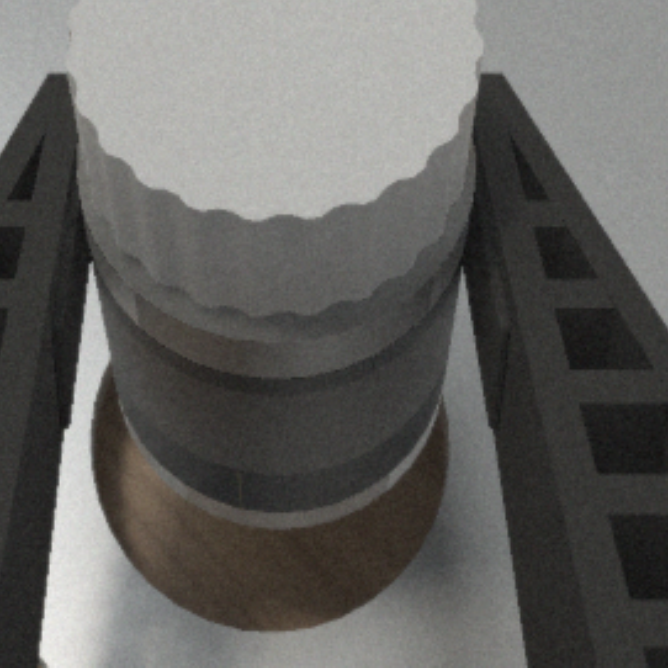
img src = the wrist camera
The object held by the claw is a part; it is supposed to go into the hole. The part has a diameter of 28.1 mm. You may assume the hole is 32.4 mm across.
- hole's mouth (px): [269, 430]
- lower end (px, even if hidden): [279, 366]
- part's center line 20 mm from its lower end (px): [277, 252]
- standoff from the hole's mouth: 8.6 mm
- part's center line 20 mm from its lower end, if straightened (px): [282, 271]
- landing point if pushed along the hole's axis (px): [278, 400]
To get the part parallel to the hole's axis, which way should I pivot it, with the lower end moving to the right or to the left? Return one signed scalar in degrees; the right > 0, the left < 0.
-1
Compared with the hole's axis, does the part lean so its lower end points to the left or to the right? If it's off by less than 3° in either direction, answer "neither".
neither
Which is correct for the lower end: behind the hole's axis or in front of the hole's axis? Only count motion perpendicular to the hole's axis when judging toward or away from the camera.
behind
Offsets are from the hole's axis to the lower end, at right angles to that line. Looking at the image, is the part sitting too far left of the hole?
No
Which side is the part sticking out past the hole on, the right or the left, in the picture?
right
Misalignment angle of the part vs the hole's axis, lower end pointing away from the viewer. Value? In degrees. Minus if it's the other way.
-4
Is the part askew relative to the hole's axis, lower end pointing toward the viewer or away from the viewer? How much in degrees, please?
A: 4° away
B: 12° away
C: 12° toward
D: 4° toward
D
